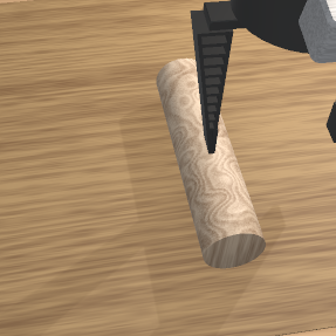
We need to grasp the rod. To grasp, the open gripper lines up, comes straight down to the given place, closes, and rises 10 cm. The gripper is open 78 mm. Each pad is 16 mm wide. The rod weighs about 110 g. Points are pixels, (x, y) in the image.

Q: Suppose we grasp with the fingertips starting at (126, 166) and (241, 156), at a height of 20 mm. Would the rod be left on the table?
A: No.
